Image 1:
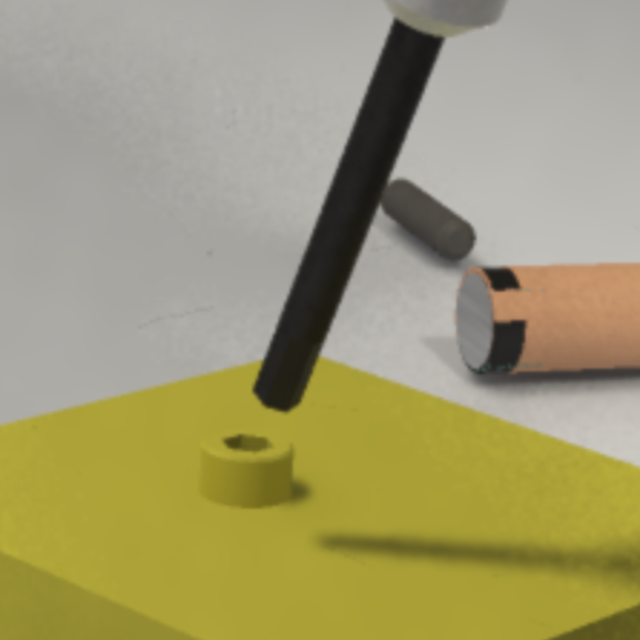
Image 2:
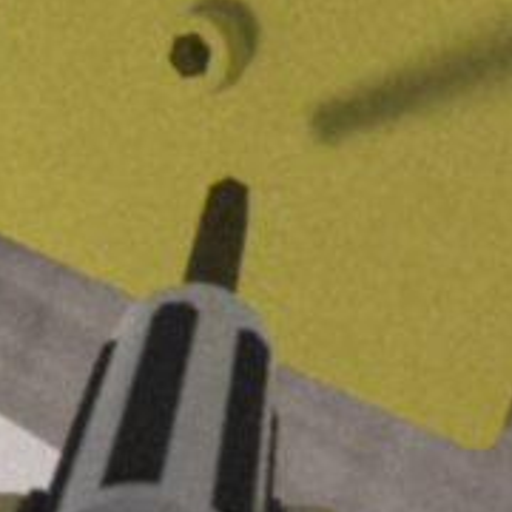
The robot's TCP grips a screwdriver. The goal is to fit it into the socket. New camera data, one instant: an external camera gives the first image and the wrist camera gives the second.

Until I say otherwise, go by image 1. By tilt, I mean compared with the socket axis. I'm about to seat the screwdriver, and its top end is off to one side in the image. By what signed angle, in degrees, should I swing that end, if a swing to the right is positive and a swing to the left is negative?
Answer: -15°
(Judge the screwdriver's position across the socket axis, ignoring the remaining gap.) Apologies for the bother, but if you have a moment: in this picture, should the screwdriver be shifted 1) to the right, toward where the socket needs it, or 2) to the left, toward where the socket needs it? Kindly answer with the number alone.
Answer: 2
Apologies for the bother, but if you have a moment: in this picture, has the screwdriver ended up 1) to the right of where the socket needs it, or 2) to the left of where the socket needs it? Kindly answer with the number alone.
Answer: 1
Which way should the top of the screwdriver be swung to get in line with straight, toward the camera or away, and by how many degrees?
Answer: Away from the camera, 14°
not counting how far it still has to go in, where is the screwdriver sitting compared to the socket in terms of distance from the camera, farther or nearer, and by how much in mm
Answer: nearer, 19.2 mm
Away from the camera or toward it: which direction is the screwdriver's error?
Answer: Toward the camera.
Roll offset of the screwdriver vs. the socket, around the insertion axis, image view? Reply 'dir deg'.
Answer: ccw 16
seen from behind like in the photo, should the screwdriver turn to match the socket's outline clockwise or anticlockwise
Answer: clockwise
